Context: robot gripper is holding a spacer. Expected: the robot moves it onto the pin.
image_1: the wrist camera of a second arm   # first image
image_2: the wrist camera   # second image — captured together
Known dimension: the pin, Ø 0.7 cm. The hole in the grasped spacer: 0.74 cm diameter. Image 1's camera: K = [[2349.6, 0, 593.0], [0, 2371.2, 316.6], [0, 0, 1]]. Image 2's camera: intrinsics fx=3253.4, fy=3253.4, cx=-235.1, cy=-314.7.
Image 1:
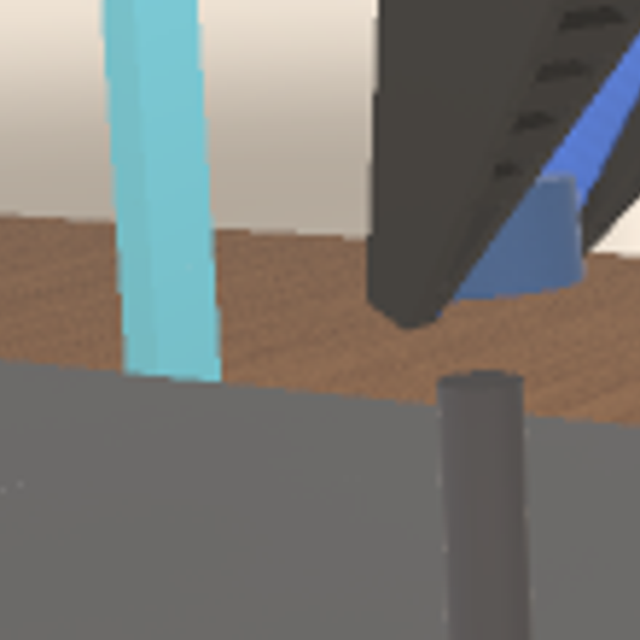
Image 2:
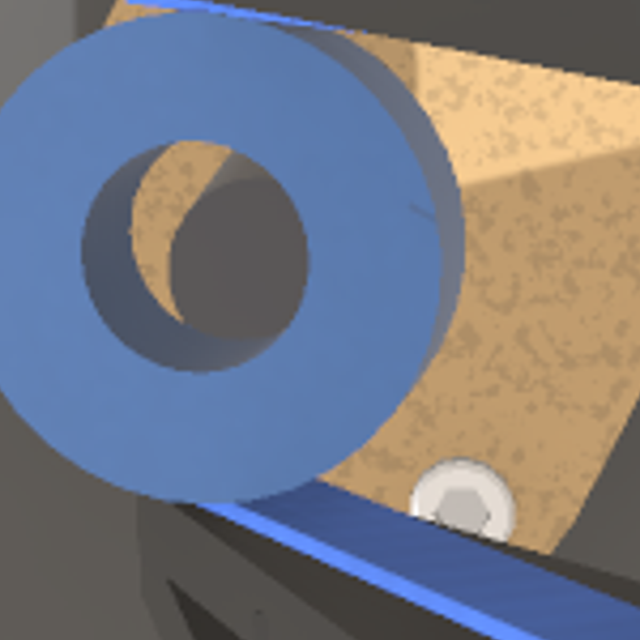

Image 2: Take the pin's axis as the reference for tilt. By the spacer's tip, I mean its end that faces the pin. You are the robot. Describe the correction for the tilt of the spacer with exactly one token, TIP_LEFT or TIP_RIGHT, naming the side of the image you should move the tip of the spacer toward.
TIP_LEFT

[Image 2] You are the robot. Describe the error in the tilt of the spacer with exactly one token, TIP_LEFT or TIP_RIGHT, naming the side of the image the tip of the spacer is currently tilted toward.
TIP_RIGHT

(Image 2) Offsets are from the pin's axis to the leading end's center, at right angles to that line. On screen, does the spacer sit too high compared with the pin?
Yes

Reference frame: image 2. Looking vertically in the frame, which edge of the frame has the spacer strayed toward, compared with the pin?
The top edge

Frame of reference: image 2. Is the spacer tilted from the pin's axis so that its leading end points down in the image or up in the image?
Down
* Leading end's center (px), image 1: (487, 288)
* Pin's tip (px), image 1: (479, 380)
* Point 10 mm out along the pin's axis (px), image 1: (474, 255)
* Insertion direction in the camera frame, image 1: [0.03, 0.98, 0.19]
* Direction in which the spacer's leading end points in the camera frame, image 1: [0.09, 0.99, 0.11]
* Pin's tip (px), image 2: (262, 272)
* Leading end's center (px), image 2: (236, 232)
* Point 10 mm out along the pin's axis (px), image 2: (242, 316)
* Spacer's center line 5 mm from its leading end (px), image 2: (211, 246)
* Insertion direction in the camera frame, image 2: [0.22, 0.03, 0.98]
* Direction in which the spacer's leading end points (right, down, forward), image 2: [0.30, 0.07, 0.95]
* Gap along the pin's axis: 6.9 mm
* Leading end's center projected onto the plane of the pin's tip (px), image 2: (250, 207)
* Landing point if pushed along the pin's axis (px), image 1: (491, 373)
